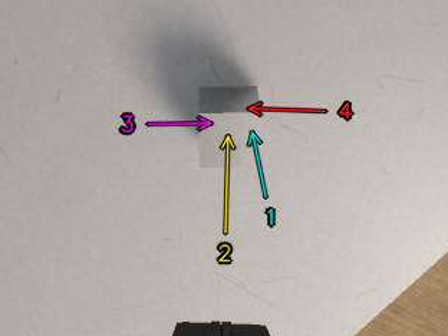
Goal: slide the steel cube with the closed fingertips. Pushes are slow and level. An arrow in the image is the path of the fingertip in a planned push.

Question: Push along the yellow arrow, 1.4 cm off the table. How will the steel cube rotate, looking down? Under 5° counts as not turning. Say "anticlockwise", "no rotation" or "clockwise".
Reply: no rotation
